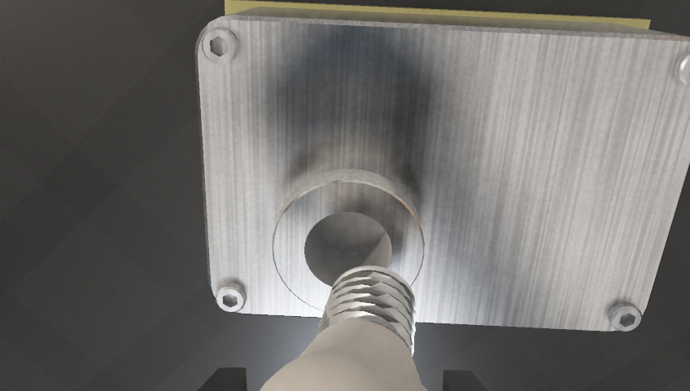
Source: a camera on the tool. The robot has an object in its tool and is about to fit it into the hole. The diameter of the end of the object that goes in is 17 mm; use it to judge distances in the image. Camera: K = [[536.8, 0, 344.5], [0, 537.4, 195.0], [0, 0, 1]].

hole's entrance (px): [348, 251]
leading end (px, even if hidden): [372, 300]
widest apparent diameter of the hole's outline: 88 px
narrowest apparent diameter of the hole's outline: 77 px
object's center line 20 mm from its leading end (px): [358, 375]
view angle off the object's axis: 37 deg
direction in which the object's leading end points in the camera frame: [0.16, -0.42, 0.89]
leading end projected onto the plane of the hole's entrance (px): [371, 274]
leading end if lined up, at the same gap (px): [347, 276]

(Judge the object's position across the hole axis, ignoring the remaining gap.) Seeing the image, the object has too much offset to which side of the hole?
The right

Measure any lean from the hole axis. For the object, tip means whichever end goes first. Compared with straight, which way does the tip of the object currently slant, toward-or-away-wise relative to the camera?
Toward the camera

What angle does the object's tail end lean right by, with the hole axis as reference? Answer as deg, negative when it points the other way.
-8

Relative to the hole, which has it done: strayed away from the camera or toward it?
away

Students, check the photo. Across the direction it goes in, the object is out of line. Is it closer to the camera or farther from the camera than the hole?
Farther
